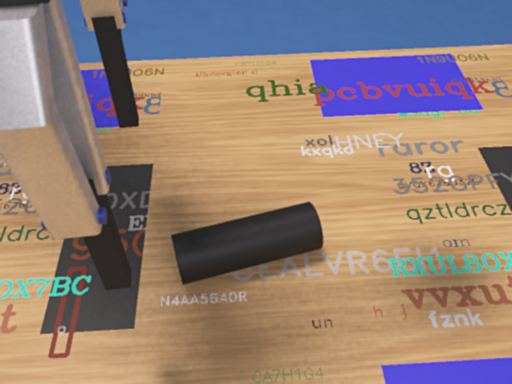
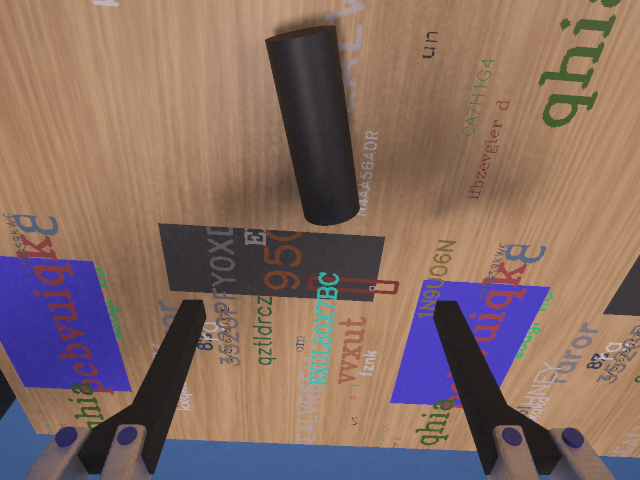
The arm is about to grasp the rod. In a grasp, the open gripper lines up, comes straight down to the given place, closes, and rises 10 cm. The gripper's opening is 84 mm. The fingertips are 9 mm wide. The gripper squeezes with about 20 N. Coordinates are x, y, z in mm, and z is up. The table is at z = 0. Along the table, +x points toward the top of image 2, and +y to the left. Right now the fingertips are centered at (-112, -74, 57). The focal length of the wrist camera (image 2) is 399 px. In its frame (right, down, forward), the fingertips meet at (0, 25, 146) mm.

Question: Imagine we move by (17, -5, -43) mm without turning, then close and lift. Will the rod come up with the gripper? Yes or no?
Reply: Yes
